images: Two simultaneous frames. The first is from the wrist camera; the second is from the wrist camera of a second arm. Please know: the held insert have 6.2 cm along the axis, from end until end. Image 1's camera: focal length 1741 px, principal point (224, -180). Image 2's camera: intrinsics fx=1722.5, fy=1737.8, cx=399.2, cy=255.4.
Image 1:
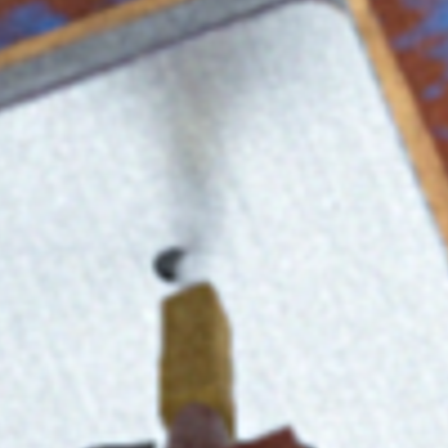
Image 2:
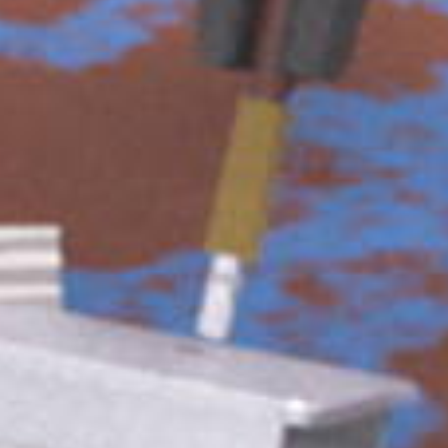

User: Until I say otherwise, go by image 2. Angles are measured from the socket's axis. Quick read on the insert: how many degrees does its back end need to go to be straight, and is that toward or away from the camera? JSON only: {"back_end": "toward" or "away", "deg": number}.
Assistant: {"back_end": "toward", "deg": 4.2}

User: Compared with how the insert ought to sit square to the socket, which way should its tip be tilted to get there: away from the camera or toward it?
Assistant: Away from the camera

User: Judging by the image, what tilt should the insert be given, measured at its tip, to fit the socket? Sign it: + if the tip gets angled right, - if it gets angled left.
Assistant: 3.3°

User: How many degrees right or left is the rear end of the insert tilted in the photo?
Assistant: 3.3° right.

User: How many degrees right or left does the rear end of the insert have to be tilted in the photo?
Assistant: 3.3° left.

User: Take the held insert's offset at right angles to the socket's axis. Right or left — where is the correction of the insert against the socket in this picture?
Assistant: Left

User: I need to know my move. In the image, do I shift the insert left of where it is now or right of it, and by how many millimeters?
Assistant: Left of it, 2 mm

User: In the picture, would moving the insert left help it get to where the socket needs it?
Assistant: Yes
